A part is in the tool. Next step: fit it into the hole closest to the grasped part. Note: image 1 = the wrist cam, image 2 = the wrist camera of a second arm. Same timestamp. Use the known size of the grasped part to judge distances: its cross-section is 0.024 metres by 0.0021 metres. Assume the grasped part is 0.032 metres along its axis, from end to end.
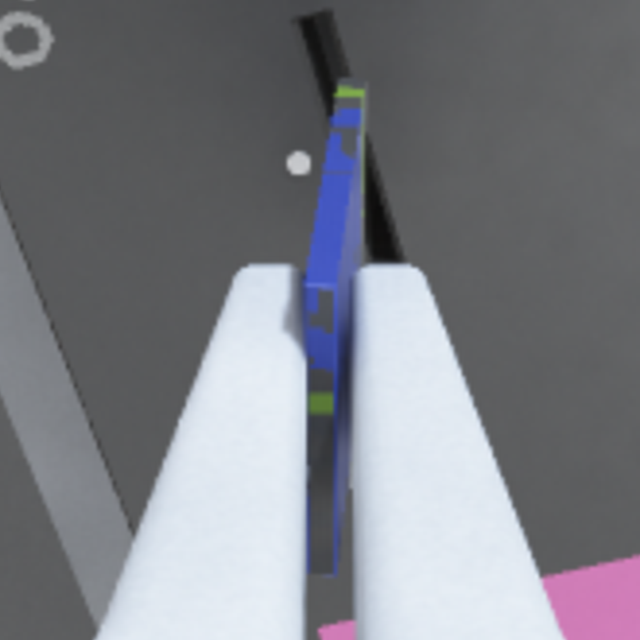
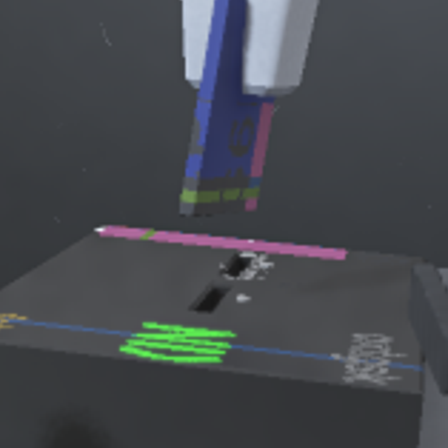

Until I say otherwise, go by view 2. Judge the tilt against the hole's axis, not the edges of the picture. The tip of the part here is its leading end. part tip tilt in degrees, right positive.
-5
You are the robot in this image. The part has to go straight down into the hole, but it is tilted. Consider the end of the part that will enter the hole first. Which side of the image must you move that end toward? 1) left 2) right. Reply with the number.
2
